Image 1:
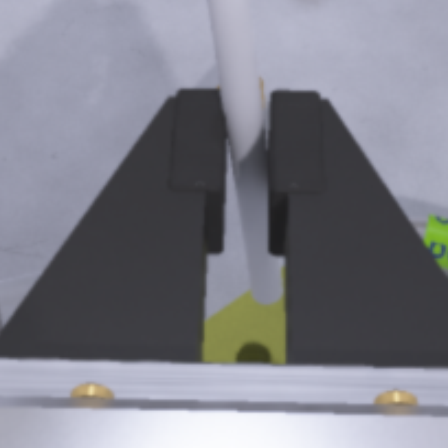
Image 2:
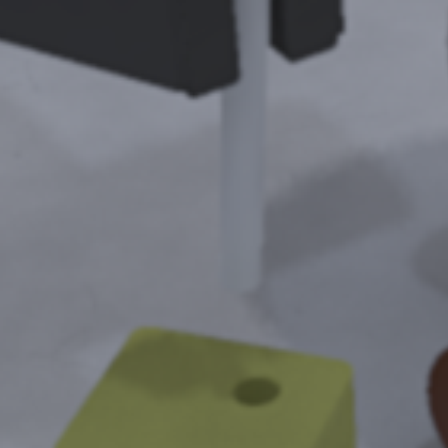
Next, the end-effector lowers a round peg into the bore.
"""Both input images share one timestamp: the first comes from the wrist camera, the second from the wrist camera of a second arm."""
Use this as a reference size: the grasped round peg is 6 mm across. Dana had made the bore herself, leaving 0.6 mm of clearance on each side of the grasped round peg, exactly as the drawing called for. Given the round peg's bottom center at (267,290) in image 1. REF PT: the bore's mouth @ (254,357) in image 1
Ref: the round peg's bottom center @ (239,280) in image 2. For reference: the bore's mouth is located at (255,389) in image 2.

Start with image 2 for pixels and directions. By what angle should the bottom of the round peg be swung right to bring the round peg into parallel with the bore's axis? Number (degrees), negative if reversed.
6
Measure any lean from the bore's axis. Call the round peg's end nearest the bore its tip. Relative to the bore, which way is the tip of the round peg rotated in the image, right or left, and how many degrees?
Left, 6 degrees
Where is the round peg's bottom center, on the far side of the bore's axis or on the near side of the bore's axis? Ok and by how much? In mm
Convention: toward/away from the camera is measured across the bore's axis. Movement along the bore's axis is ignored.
3 mm to the near side
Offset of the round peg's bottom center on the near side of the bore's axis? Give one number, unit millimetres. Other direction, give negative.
3
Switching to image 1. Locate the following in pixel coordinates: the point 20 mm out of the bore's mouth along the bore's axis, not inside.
(255,306)
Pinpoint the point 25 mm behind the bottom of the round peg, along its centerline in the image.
(256,207)
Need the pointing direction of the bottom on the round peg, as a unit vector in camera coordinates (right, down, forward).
[0.10, 0.74, 0.66]
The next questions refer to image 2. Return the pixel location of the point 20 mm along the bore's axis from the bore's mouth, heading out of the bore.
(245,279)
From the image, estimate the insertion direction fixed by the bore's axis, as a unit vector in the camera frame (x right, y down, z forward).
[0.07, 0.67, 0.73]
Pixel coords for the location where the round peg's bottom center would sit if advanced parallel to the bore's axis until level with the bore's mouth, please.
(251,402)
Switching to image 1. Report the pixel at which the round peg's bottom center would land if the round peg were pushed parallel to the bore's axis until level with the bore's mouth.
(264,347)
